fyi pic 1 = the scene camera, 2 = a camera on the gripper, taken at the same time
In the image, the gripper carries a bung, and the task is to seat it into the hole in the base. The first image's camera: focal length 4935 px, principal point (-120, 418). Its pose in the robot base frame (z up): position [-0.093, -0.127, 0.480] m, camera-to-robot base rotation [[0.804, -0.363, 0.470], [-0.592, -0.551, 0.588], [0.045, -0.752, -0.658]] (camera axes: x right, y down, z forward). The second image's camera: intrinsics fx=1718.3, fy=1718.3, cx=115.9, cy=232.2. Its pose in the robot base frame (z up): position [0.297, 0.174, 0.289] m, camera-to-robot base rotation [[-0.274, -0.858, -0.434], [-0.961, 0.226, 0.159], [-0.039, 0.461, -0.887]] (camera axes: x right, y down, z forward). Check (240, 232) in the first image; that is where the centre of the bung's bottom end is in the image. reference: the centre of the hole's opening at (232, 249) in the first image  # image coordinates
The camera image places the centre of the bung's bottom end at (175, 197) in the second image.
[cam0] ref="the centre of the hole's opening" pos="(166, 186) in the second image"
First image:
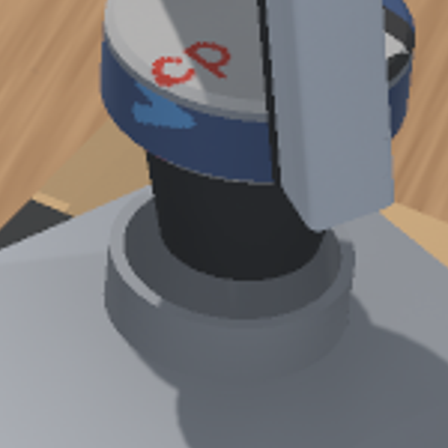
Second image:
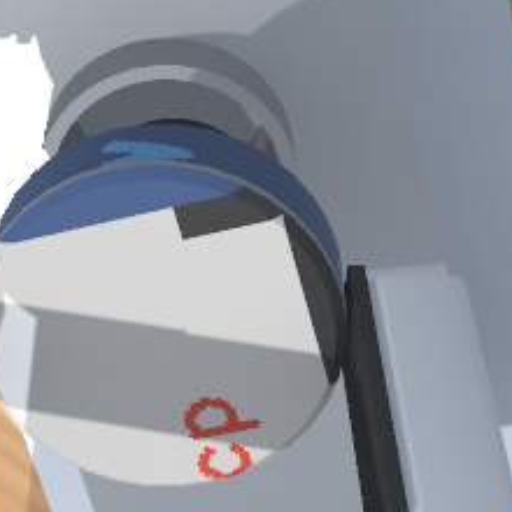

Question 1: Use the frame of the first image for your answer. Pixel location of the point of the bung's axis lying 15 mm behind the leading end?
(250, 126)
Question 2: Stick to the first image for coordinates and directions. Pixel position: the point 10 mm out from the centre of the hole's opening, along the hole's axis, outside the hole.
(240, 181)
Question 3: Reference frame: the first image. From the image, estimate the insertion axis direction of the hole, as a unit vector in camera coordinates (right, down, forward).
[-0.05, 0.75, 0.66]
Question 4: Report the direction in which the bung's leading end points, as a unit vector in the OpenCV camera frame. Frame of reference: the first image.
[-0.03, 0.78, 0.63]
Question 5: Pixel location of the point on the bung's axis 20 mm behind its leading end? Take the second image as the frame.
(164, 286)
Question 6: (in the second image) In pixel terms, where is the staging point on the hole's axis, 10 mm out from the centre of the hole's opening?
(165, 227)
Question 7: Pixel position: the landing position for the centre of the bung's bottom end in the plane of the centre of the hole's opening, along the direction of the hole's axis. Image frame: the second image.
(175, 184)
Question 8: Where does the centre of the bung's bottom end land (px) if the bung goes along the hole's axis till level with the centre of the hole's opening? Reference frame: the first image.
(237, 253)
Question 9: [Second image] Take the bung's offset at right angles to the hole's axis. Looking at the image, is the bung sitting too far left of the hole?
No
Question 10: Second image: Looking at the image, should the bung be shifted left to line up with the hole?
Yes
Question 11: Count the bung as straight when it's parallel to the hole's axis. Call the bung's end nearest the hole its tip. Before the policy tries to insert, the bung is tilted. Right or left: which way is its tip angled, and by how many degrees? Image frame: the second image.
Right, 2.6 degrees
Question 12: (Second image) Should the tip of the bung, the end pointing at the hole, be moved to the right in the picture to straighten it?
No
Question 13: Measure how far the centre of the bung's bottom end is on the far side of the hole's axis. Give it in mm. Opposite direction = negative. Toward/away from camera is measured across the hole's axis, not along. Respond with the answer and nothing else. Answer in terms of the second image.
-0.3
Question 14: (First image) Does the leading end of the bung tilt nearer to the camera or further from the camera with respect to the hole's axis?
nearer
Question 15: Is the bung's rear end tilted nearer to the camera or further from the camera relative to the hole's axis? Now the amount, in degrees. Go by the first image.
2.3° further
